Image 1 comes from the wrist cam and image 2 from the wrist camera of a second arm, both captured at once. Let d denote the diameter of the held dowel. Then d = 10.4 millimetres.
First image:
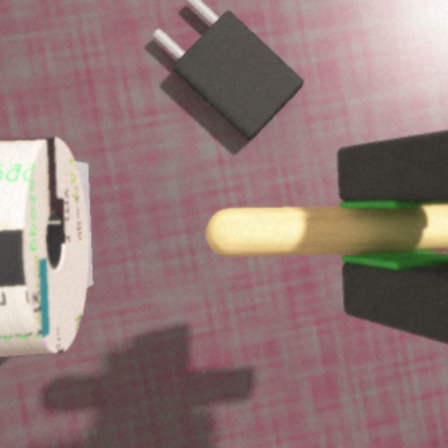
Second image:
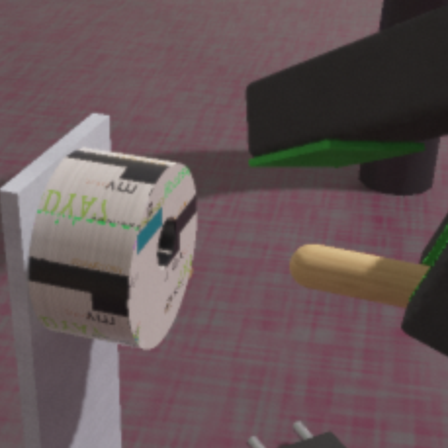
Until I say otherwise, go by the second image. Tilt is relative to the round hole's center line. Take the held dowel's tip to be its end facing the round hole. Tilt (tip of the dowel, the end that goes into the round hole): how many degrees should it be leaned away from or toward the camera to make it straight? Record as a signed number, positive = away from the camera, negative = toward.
-2°
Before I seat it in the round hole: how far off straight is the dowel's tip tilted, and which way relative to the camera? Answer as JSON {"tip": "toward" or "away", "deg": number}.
{"tip": "away", "deg": 2}
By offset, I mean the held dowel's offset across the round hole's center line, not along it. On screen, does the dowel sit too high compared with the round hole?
Yes
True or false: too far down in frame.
False
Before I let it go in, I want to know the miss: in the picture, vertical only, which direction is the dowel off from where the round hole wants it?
Up
